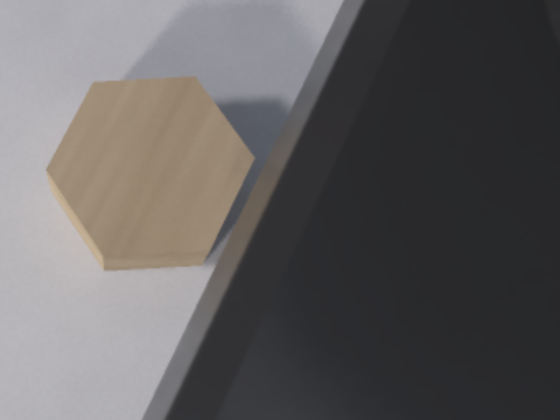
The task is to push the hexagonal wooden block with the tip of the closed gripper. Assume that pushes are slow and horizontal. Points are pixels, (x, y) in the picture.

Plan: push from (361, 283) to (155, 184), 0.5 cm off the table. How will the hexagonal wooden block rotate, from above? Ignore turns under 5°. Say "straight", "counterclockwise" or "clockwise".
straight
